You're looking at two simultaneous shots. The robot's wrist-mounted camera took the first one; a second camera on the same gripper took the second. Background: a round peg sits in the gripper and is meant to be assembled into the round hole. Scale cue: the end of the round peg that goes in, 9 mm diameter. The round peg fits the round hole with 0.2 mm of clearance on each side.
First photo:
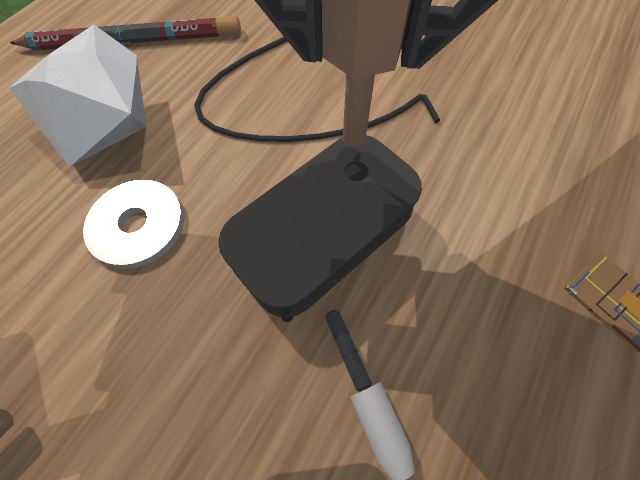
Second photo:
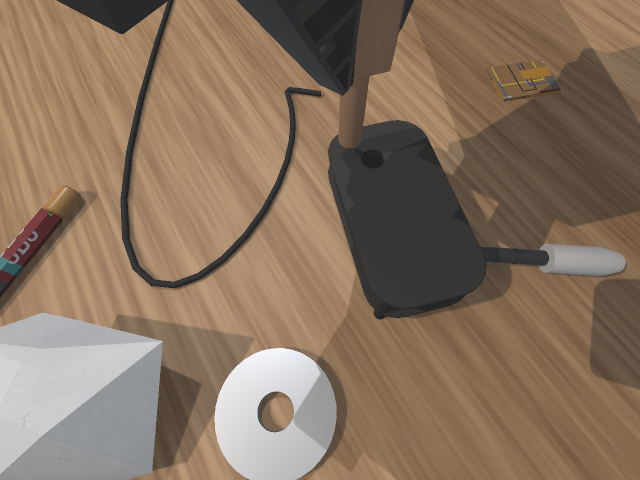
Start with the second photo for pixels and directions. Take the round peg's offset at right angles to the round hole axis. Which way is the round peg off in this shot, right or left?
It's off to the left.
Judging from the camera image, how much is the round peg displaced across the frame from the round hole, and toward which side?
10 mm toward the left
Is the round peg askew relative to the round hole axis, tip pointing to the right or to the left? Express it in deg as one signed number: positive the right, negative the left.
0.0
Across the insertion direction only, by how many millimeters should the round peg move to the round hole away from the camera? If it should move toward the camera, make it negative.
-2 mm
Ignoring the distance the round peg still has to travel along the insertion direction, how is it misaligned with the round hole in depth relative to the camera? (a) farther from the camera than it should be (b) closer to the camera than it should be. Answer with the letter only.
a
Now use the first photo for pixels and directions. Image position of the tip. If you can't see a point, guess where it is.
(354, 139)
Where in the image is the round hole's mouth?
(356, 170)
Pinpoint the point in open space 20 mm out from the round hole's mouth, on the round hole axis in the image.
(361, 136)
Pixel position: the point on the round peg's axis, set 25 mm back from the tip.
(359, 87)
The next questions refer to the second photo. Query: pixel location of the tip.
(349, 140)
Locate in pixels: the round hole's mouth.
(372, 159)
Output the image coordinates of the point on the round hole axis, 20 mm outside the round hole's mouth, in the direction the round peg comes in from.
(379, 123)
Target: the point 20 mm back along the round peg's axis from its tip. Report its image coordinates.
(353, 101)
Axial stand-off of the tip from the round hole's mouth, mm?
7 mm
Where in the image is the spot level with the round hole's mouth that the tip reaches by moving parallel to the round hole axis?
(348, 151)
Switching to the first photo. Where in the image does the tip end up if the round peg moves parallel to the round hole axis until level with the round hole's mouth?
(352, 150)
